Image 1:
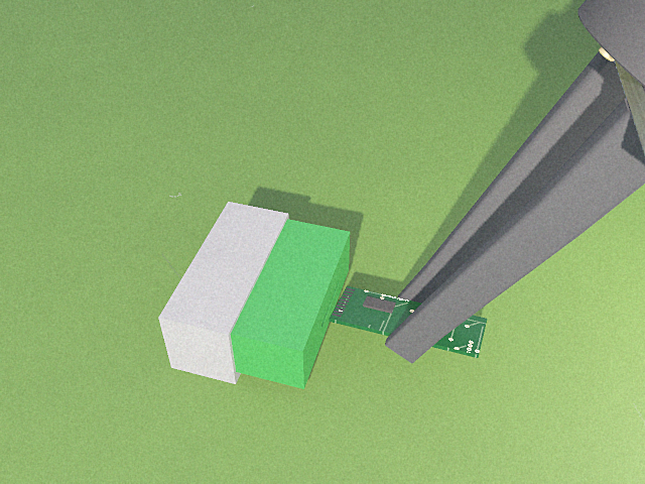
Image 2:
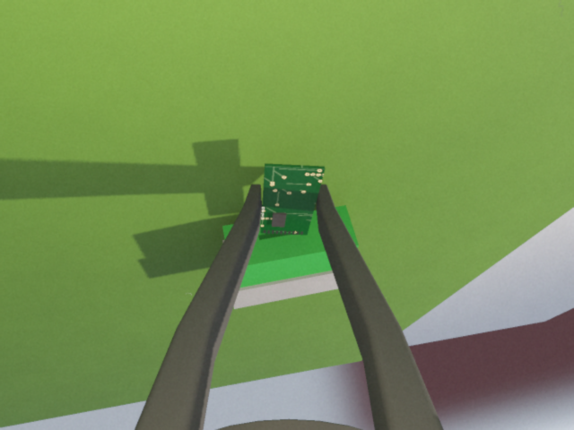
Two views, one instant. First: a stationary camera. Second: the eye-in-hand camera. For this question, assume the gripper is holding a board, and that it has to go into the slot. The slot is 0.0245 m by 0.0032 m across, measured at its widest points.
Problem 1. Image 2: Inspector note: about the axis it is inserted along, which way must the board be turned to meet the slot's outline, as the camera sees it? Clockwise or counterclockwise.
counterclockwise

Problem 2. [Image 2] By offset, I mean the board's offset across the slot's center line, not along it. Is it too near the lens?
Yes

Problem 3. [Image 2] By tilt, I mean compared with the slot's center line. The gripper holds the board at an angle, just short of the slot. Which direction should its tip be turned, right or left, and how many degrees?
Right, 3 degrees

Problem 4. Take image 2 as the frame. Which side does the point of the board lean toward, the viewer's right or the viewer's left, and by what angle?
The viewer's left, 3°
